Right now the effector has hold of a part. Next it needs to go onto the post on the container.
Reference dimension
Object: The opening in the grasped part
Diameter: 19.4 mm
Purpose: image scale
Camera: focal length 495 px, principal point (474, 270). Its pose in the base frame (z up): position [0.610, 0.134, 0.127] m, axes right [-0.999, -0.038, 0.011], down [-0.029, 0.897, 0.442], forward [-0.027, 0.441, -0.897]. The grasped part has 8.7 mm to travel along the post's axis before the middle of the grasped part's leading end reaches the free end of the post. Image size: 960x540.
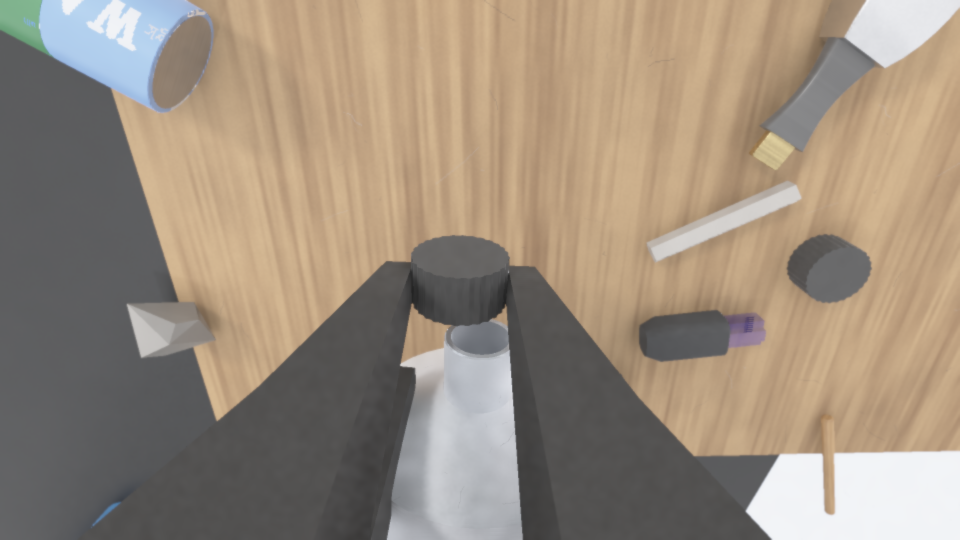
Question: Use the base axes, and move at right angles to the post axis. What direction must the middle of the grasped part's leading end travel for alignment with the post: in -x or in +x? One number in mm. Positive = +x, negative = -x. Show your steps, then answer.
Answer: Move right ≈ 5.8 mm, along [-1.00, 0.00, 0.02]
Move away from the camera ≈ -3.4 mm, along [-0.02, -0.03, -1.00]
x: 5.8 × -1.0 + -3.4 × -0.02 = -5.7 mm
Answer: -5.7
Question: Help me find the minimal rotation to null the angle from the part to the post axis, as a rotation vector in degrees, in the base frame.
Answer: [0, 0, 0]
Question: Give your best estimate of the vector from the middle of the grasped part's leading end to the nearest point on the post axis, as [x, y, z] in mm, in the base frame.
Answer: [-5.7, 0.1, 3.5]
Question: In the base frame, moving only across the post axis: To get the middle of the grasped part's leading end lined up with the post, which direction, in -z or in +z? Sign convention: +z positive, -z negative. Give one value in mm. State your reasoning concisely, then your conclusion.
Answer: Move right ≈ 5.8 mm, along [-1.00, 0.00, 0.02]
Move away from the camera ≈ -3.4 mm, along [-0.02, -0.03, -1.00]
z: 5.8 × 0.02 + -3.4 × -1.0 = 3.5 mm
Answer: 3.5
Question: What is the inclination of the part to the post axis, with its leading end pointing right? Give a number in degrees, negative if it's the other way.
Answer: 0
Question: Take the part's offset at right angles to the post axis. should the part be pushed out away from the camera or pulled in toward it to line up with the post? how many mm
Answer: pulled in toward the camera, 3.4 mm
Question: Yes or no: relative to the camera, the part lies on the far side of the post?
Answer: Yes
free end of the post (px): (480, 336)
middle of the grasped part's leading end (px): (459, 299)
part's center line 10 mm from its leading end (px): (460, 264)
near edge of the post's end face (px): (480, 359)
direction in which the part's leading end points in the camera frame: [-0.04, 0.88, 0.46]
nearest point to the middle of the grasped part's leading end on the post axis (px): (481, 307)
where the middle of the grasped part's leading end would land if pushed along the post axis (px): (458, 328)
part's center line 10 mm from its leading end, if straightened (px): (460, 264)
